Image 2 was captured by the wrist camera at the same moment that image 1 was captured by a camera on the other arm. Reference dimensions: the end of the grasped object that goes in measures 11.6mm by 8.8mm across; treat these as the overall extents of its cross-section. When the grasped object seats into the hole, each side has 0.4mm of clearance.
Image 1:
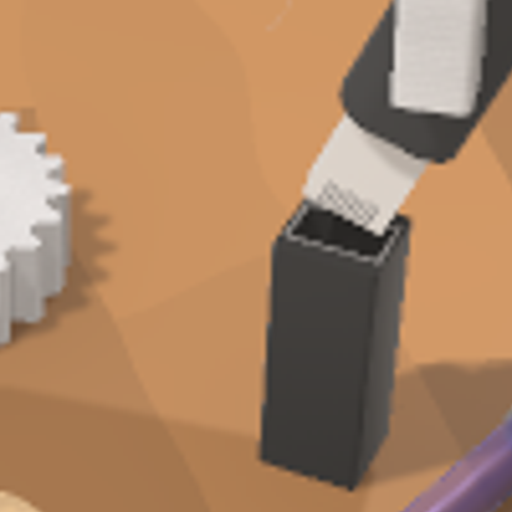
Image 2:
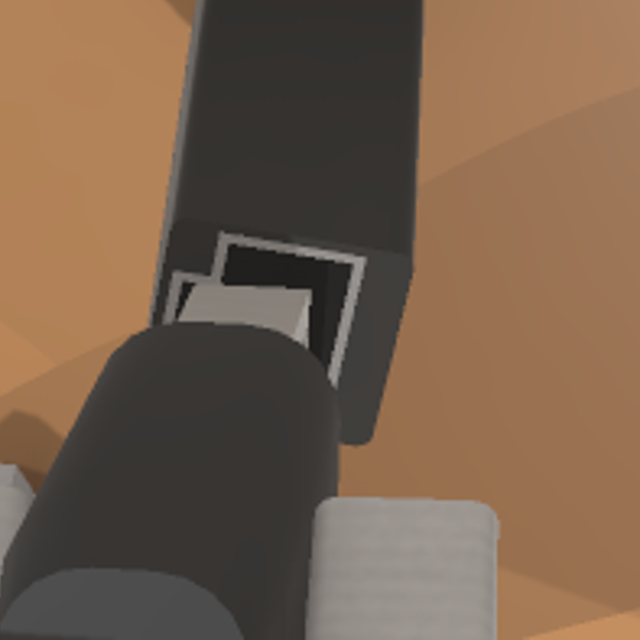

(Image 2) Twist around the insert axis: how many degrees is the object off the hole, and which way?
10°, counterclockwise
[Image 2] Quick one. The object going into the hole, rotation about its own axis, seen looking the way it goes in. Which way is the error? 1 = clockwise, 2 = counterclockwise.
2
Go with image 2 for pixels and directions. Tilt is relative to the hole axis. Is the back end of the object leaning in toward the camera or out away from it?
toward
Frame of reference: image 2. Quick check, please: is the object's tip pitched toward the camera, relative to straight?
No
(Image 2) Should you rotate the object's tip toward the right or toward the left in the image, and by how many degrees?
Toward the left, 5°
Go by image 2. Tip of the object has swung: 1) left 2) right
2
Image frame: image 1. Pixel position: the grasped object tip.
(345, 202)
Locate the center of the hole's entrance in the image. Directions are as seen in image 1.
(342, 232)
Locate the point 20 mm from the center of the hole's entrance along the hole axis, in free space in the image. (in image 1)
(354, 106)
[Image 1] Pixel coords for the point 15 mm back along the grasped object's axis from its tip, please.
(398, 119)
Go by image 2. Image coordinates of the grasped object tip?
(250, 383)
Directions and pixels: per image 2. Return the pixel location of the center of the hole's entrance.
(273, 334)
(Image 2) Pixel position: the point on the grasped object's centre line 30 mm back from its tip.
(174, 585)
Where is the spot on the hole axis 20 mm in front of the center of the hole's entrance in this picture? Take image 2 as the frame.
(249, 583)
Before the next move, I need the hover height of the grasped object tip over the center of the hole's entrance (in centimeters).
0.41 cm
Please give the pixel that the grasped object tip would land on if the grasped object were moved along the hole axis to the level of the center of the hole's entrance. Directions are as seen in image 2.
(255, 336)
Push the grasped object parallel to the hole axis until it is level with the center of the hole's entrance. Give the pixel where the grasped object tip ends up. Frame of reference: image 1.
(342, 227)
